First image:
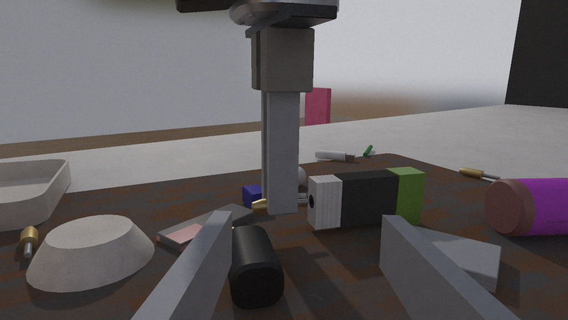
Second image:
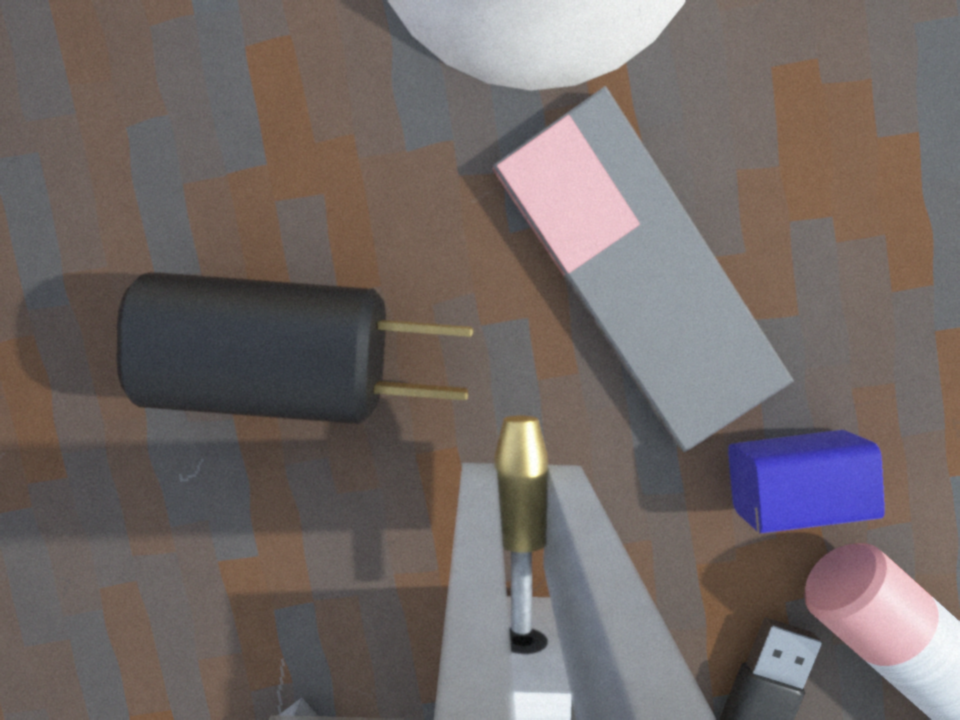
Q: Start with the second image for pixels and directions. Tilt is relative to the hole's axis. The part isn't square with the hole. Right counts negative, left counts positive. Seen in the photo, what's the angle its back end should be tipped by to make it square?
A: -2°
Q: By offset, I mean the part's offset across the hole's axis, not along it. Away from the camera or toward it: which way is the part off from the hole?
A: toward
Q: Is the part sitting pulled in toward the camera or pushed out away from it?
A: Pulled in toward the camera, 0.8 mm.
